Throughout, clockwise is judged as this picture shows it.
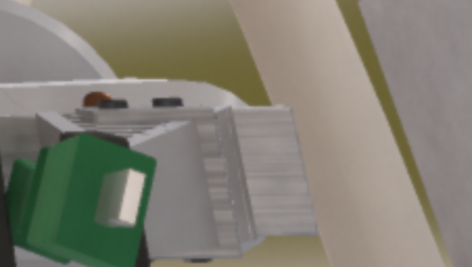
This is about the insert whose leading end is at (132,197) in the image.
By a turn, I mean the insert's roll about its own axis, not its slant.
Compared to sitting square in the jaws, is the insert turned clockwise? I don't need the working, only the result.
yes

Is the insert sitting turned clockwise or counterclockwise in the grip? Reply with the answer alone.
clockwise

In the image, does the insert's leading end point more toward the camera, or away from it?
toward
